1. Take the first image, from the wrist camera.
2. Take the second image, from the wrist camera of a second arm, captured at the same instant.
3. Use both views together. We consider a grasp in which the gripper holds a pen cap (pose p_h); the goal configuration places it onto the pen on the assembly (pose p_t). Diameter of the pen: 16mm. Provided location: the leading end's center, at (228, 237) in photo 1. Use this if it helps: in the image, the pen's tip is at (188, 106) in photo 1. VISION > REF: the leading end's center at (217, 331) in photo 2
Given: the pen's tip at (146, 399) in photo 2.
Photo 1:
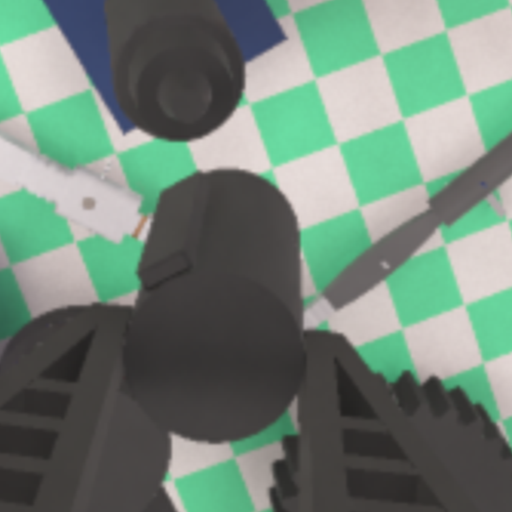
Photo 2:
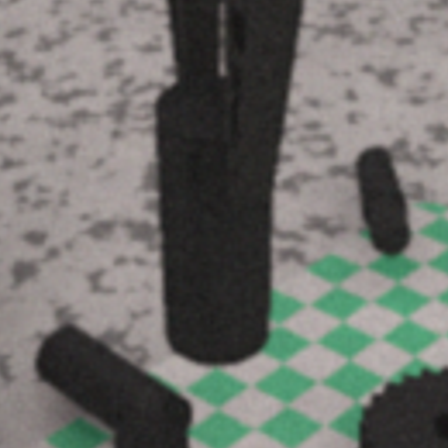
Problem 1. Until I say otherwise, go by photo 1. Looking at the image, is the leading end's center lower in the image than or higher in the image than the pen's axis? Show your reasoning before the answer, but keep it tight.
Leading end at (228, 237), pen at (188, 106)
Gap along the axis ≈ 6.0 mm
Pushed straight on, it lands at (224, 226)
Its miss has a component of 120.2 px down in the image
Scale that way ≈ 6.82 px/mm
Offset = 120.2 / 6.82 = 17.6 mm
Final answer: lower
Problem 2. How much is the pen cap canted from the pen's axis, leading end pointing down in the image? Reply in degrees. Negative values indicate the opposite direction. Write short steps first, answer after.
Leading end at (228, 237)
50 mm back along its center line: (213, 356)
If it were straight, that would be at (267, 365)
The difference has a component of 9.5 px up in the image
At about 8.41 px/mm, that's 9.5 / 8.41 = 1.1 mm
Its tail end leans asin(1.1 / 50) = 1° that way, so its leading end points down in the image
Final answer: 1
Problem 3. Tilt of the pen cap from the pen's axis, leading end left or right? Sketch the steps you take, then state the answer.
Leading end at (228, 237)
50 mm back along its center line: (213, 356)
If it were straight, that would be at (267, 365)
The difference has a component of 53.5 px left
At about 8.94 px/mm, that's 53.5 / 8.94 = 6.0 mm
Its tail end leans asin(6.0 / 50) = 7° that way, so its leading end points right
Final answer: right
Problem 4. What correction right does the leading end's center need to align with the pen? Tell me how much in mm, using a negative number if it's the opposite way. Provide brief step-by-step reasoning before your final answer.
Leading end at (228, 237), pen at (188, 106)
Gap along the axis ≈ 6.0 mm
Pushed straight on, it lands at (224, 226)
Its miss has a component of 36.1 px right
Scale that way ≈ 6.97 px/mm
Offset = 36.1 / 6.97 = 5.2 mm
Final answer: -5.2
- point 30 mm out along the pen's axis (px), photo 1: (203, 156)
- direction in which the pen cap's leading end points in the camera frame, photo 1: [0.03, -0.19, 0.98]
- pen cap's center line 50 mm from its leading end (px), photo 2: (214, 110)
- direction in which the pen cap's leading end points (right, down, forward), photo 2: [0.01, 0.72, 0.70]
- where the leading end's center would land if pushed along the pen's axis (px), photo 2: (218, 356)
